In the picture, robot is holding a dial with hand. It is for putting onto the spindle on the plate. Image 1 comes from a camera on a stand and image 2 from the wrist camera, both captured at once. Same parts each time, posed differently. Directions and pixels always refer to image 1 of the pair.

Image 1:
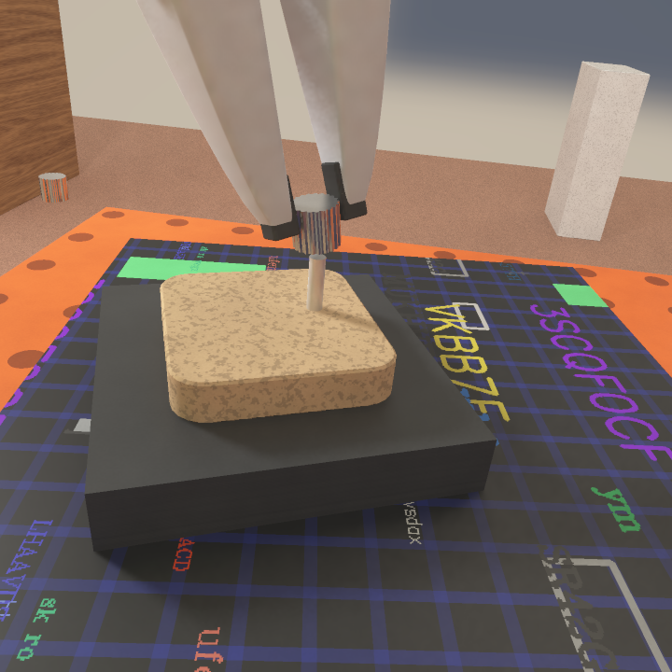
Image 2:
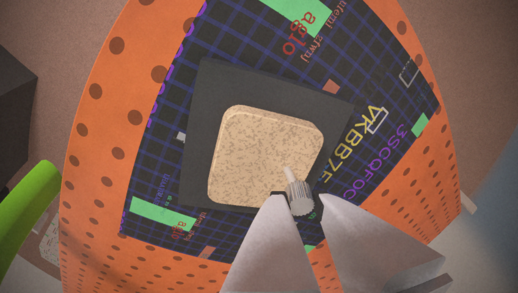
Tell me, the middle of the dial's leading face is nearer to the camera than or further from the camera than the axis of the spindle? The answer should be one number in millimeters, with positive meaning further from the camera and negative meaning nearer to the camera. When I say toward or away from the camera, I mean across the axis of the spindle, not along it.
1.2
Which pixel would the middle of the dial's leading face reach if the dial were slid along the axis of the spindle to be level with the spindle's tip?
(316, 255)
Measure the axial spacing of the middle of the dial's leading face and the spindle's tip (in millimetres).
4.5

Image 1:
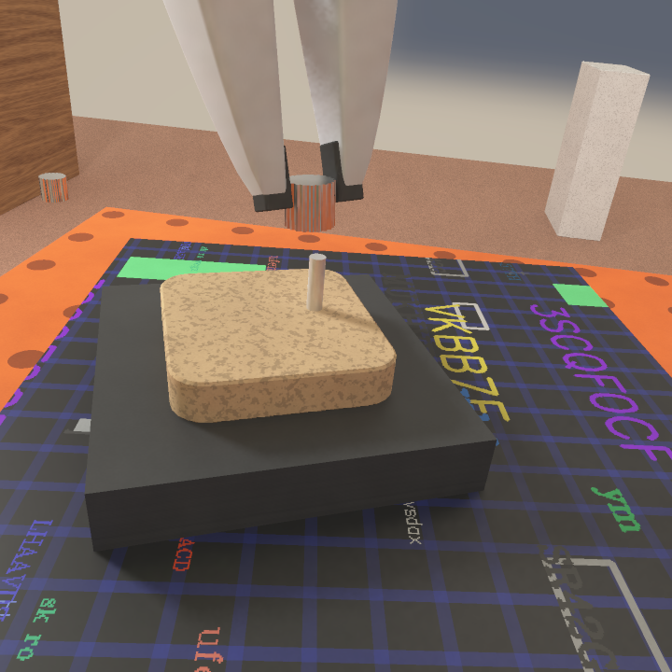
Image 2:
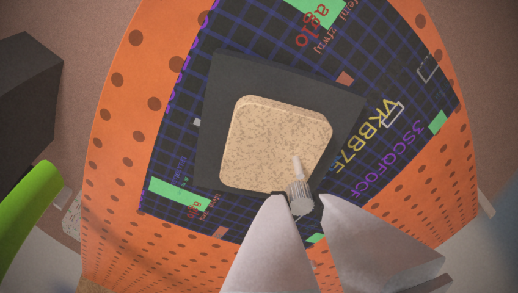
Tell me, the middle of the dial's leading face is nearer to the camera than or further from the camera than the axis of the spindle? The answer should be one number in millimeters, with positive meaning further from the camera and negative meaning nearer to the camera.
-2.5
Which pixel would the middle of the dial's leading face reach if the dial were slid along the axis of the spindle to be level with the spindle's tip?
(307, 258)
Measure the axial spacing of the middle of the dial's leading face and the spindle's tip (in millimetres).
12.7

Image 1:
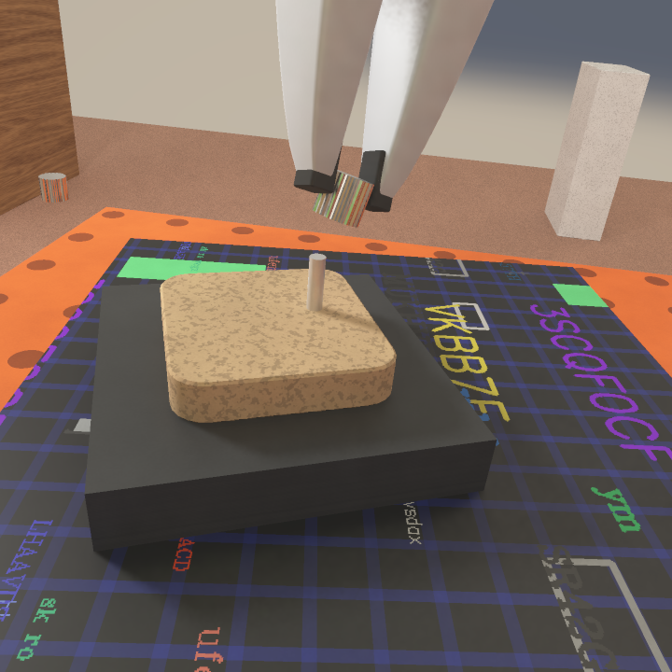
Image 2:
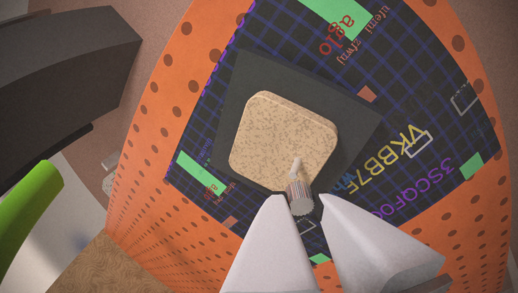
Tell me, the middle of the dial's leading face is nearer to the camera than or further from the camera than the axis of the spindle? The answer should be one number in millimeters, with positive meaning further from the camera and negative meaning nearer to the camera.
3.6
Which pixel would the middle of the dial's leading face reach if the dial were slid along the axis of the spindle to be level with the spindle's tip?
(332, 254)
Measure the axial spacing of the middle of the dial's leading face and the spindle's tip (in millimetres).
13.9

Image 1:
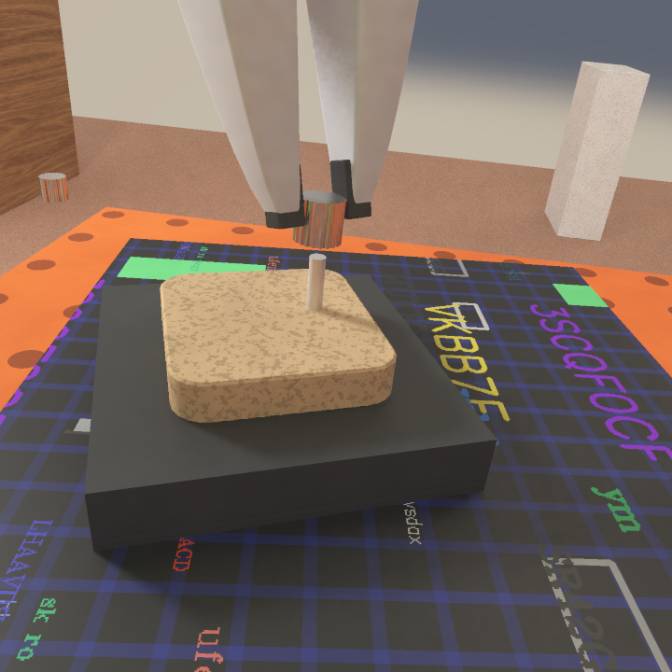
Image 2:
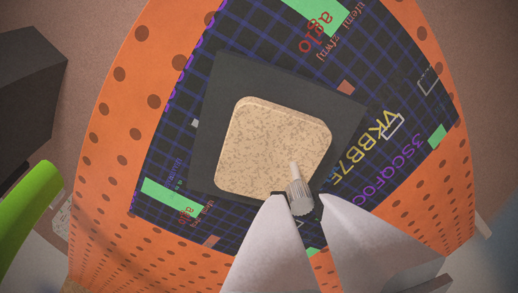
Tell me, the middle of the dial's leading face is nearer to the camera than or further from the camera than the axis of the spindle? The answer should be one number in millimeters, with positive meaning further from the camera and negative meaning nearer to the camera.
-2.2
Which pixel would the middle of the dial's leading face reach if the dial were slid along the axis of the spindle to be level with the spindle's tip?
(315, 258)
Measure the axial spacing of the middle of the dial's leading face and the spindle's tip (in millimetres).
7.0

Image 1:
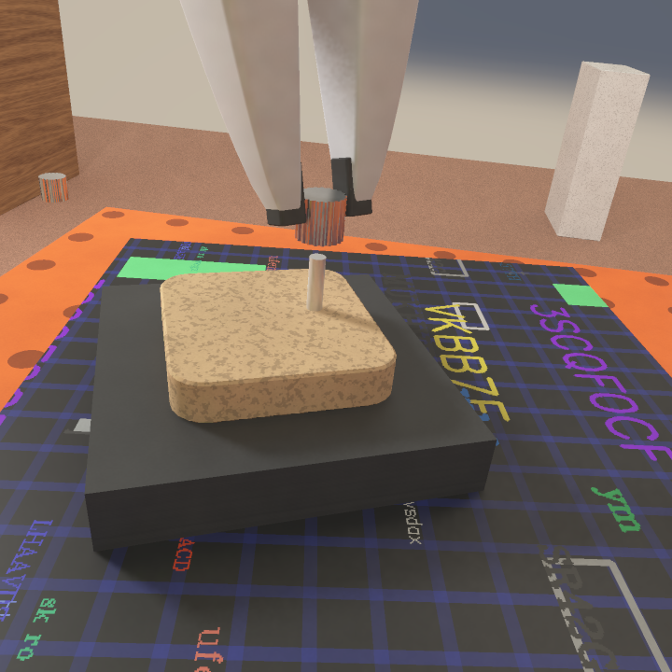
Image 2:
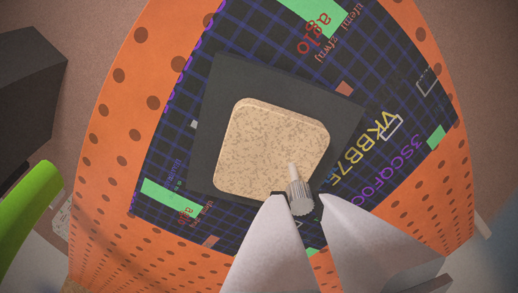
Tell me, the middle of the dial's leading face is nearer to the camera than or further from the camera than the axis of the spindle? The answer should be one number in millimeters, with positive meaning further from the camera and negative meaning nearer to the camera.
0.0
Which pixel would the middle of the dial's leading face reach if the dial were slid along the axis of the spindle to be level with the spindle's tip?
(317, 256)
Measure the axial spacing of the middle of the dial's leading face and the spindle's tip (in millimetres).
7.4

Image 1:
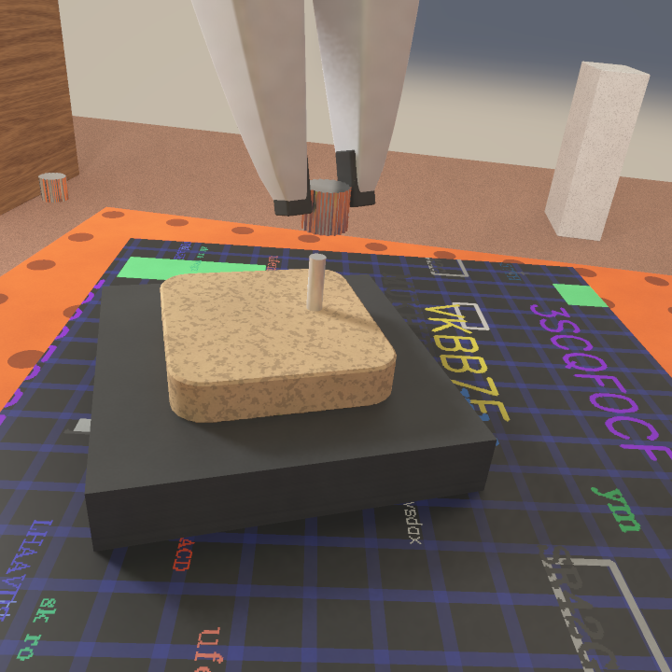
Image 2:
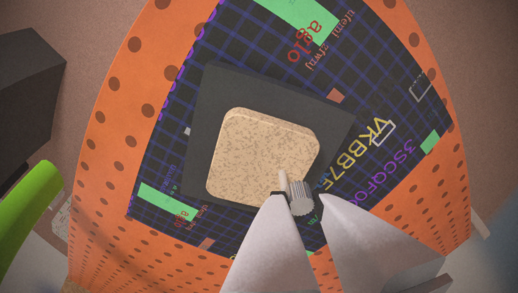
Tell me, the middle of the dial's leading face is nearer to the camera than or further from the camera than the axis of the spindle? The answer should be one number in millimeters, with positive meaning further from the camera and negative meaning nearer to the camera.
9.9
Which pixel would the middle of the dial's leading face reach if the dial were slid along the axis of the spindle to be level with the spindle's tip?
(322, 247)
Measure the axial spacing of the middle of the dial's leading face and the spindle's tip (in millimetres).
7.7
